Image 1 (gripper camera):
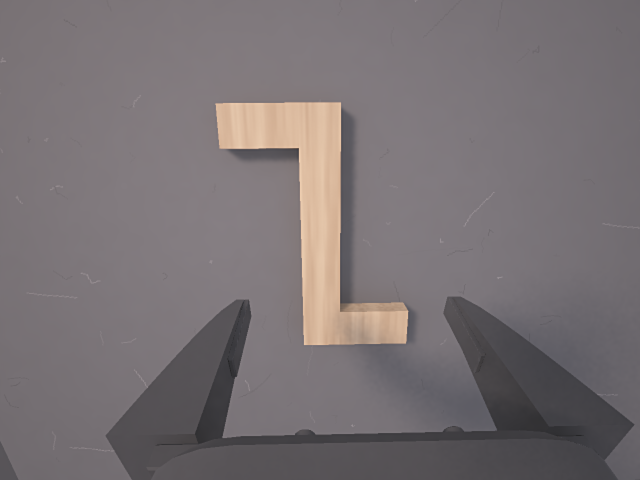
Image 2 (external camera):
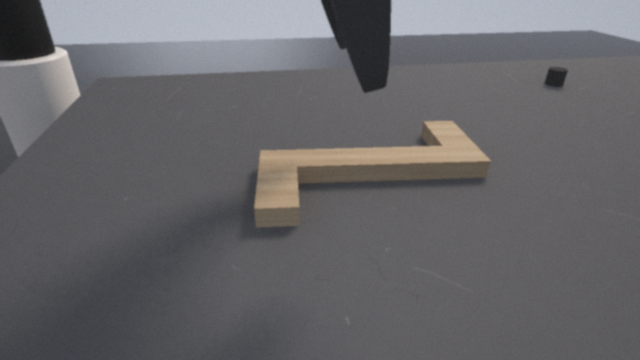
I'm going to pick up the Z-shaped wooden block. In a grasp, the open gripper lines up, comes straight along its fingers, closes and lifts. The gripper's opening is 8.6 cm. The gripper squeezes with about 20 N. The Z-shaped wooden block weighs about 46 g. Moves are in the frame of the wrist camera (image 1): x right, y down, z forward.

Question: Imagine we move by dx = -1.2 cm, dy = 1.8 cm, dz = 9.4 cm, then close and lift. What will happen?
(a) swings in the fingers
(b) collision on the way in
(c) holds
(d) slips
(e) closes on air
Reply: b

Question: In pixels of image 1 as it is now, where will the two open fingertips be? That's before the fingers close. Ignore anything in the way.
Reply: [262, 304] and [379, 302]
